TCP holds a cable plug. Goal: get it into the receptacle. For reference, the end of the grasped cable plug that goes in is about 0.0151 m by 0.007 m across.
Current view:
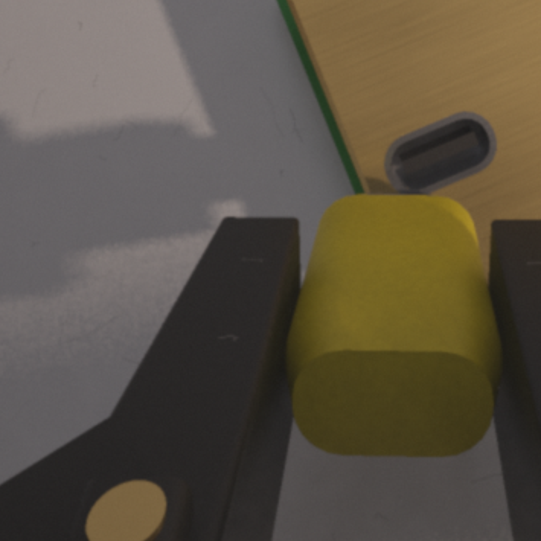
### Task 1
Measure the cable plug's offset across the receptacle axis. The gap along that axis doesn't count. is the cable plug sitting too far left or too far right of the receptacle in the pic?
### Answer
too far left

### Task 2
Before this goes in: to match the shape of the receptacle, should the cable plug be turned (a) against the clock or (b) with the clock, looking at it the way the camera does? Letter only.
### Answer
a

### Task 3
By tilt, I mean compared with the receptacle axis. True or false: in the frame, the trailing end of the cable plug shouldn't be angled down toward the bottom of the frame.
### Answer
True

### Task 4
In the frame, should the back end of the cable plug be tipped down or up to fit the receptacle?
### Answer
up

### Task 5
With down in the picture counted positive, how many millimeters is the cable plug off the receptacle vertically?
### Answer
8.9 mm

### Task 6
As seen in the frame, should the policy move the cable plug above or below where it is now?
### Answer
Above

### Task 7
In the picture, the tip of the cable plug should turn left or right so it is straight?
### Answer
left

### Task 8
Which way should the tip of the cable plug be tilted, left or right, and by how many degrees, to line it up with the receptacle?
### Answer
Left, 3.3 degrees

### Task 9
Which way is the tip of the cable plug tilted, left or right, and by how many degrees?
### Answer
Right, 3.3 degrees
